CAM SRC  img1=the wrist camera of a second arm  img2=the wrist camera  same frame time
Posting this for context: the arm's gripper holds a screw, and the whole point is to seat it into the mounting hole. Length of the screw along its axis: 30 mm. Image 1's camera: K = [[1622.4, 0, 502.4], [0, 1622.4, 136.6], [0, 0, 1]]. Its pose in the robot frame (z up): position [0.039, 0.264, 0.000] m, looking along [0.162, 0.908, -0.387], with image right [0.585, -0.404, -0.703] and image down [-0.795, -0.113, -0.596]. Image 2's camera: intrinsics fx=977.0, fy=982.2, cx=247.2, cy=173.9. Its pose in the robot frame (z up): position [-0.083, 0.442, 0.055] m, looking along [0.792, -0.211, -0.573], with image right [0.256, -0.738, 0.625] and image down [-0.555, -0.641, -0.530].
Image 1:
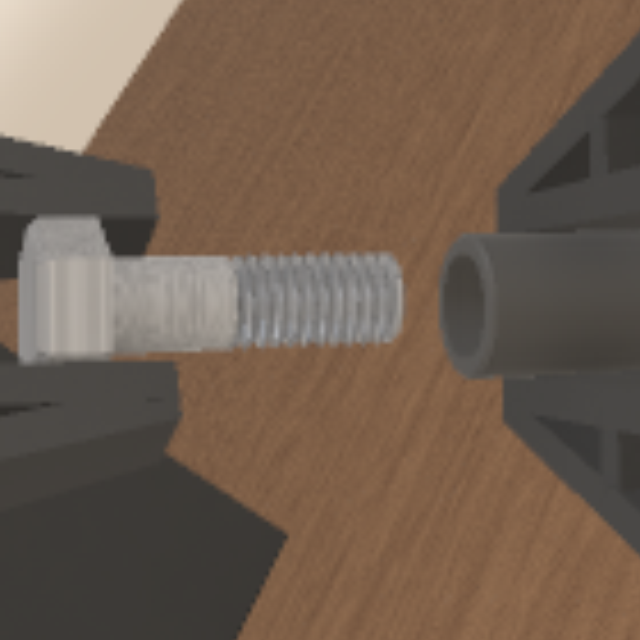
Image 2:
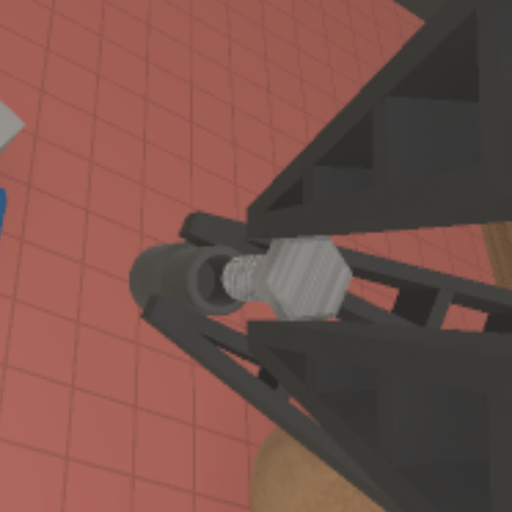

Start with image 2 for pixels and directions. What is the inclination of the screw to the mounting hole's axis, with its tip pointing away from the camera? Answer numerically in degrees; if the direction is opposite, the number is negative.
0
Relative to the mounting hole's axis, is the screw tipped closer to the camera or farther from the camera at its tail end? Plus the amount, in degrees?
0°
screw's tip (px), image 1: (389, 297)
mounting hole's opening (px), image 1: (463, 306)
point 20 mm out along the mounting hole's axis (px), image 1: (243, 313)
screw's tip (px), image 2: (242, 278)
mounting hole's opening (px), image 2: (220, 280)
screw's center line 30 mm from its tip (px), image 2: (311, 278)
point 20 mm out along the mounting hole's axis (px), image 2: (260, 280)
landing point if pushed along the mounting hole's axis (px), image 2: (228, 278)
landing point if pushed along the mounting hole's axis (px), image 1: (468, 295)
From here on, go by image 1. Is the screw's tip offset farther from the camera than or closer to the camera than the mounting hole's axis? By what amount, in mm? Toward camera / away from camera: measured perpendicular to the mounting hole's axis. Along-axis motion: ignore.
closer, 1 mm
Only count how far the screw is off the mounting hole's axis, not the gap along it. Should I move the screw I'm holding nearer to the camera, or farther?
I should move it farther.
